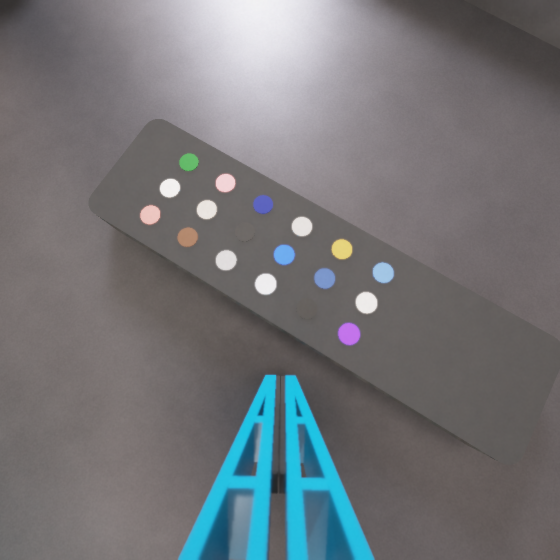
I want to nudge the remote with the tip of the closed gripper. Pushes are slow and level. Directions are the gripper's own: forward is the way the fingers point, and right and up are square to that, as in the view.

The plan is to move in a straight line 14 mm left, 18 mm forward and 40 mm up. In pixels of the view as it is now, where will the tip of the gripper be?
(244, 257)

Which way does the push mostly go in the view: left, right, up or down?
up

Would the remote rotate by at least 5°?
Yes.
